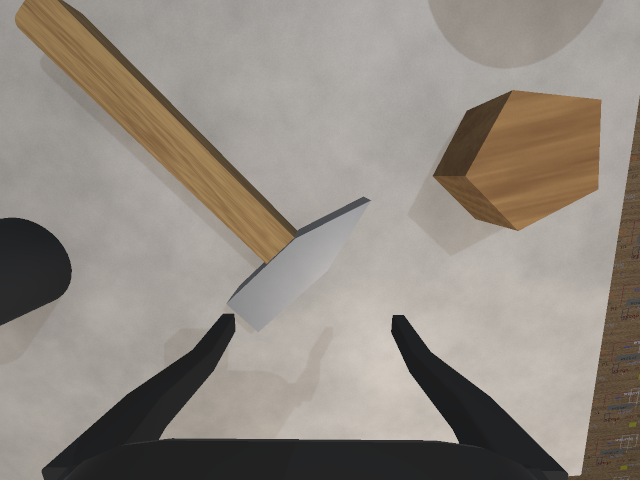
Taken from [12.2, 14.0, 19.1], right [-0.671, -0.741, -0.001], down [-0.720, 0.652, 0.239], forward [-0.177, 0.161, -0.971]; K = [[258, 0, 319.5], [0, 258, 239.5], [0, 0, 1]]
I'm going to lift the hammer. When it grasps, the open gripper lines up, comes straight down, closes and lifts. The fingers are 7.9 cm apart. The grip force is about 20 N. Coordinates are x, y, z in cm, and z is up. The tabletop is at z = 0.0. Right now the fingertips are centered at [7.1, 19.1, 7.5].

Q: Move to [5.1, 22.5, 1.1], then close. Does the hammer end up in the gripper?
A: No.

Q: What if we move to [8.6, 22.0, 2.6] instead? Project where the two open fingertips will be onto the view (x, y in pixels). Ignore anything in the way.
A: [212, 294] and [326, 295]

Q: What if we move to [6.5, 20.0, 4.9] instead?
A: [246, 314] and [375, 315]
